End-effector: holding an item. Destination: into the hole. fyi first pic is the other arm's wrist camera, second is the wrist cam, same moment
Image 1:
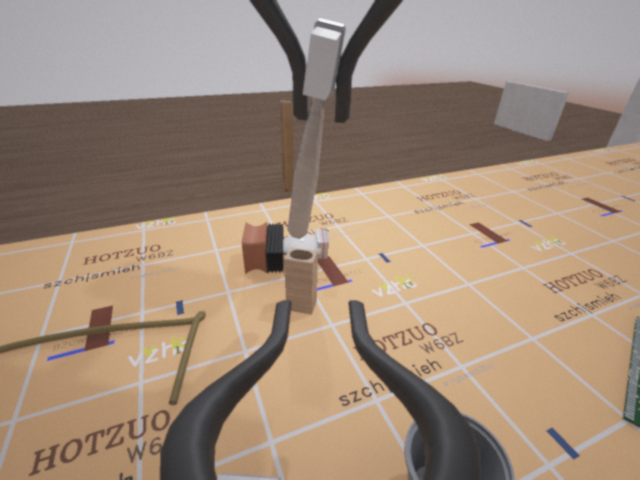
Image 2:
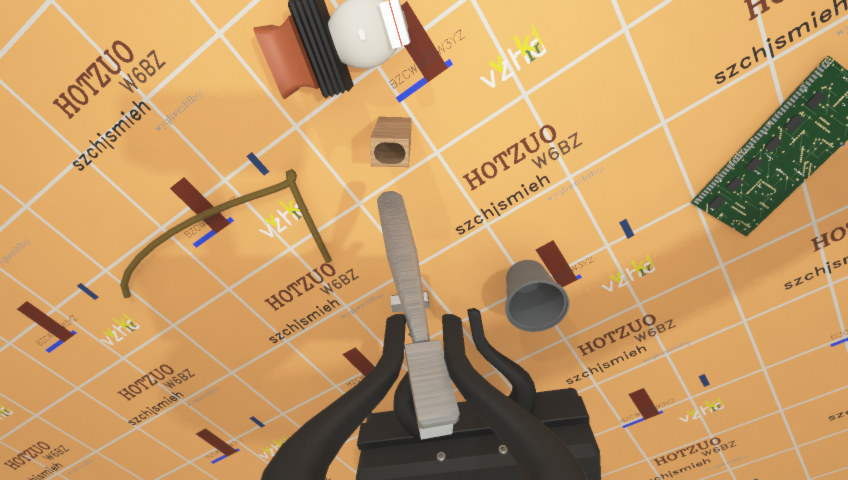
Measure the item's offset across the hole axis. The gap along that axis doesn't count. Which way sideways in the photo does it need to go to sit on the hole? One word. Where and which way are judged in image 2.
left

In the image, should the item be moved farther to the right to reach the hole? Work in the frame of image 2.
No

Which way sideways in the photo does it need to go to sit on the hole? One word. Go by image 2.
left

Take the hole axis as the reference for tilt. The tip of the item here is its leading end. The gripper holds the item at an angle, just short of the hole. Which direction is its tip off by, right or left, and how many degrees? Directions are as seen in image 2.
Left, 13 degrees

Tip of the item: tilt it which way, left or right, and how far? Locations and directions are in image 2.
13° to the right

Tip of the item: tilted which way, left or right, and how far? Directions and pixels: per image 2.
13° to the left

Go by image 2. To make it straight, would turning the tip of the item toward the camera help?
No

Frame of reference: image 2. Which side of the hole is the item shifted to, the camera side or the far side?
The far side, 12.1 mm.

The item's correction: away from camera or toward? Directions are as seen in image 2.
Toward the camera.

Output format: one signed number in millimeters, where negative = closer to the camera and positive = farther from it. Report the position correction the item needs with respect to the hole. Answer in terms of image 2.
-12.1
